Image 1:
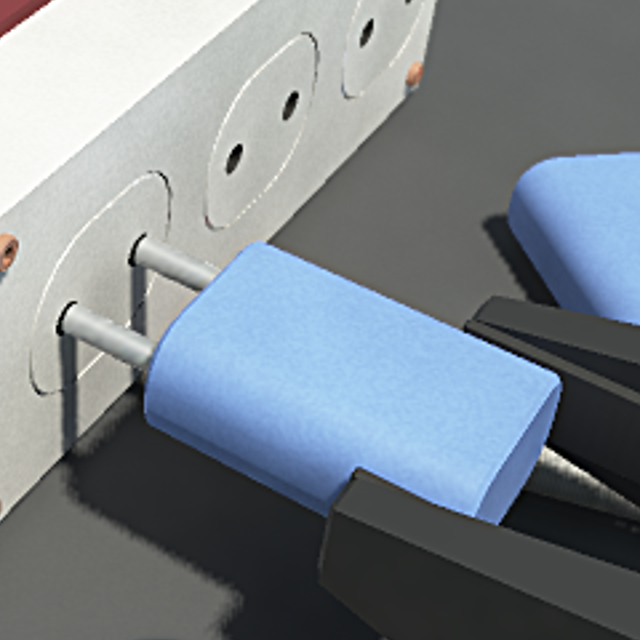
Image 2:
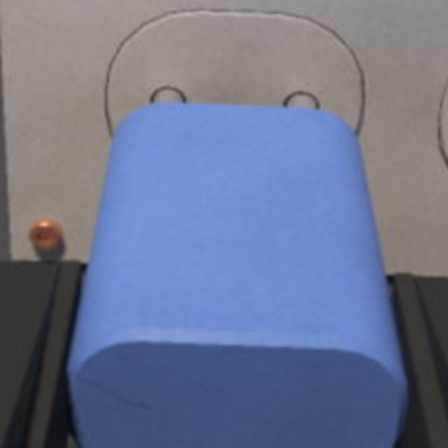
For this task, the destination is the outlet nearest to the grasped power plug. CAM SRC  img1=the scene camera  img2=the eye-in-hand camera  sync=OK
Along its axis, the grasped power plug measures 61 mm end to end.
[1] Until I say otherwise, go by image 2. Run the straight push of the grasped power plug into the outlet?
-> Yes. It's lined up and straight, so guide it straight in.
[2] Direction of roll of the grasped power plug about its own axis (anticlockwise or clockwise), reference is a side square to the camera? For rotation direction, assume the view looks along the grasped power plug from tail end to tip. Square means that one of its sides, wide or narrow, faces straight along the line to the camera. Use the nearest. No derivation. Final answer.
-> Clockwise
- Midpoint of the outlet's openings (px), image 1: (103, 283)
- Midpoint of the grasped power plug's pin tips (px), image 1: (104, 281)
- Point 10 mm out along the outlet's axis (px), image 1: (163, 312)
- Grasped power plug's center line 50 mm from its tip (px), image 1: (432, 440)
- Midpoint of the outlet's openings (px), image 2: (234, 105)
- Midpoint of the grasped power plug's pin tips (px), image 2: (234, 103)
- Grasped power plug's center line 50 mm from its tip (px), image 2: (235, 338)
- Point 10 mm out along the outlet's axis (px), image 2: (234, 141)
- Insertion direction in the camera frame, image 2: [0.02, -0.41, 0.91]
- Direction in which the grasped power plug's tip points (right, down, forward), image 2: [0.03, -0.41, 0.91]
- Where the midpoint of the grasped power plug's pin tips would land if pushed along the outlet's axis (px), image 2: (234, 102)
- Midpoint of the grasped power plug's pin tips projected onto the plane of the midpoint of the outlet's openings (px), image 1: (103, 280)
